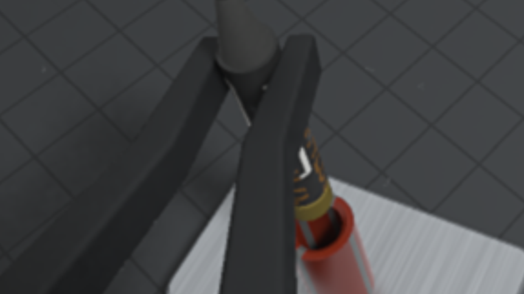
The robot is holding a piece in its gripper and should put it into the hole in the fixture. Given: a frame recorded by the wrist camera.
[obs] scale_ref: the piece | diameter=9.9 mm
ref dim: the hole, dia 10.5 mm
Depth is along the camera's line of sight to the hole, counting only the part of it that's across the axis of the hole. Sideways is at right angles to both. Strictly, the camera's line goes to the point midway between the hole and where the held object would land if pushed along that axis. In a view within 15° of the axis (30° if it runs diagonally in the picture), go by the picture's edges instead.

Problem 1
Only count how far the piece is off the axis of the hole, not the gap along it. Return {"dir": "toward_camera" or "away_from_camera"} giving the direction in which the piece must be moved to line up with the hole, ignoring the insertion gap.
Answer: {"dir": "toward_camera"}
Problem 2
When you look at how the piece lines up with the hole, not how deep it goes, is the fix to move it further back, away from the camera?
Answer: No
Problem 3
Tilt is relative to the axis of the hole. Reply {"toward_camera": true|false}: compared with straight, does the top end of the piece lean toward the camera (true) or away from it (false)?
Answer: {"toward_camera": true}
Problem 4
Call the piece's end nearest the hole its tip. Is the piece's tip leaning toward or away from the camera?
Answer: It's leaning away from the camera.
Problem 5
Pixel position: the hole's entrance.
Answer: [318, 225]
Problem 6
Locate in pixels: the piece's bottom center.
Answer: [310, 200]
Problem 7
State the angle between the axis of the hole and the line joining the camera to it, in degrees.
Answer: 26
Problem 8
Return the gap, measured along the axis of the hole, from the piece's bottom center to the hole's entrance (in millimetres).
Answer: 9
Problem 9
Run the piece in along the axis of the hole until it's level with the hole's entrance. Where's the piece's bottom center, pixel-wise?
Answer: [317, 218]
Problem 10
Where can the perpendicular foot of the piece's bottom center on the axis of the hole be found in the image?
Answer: [311, 207]
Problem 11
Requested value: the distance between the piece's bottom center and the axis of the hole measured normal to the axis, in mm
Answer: 2
